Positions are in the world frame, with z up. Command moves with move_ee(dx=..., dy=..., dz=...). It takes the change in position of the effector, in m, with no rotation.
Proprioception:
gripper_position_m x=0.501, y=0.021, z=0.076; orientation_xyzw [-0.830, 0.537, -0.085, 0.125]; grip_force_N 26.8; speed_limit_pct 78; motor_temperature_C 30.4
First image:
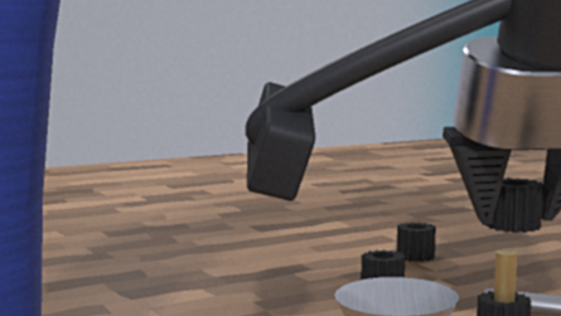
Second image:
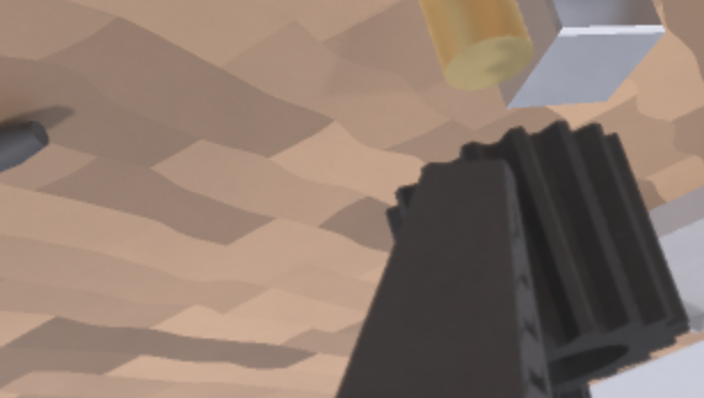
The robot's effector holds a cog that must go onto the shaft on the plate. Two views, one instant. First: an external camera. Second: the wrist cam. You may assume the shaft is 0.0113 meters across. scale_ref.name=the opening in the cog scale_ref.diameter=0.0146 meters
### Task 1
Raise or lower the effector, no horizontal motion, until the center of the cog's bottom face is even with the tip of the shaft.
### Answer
move_ee(dx=0.000, dy=0.000, dz=-0.015)
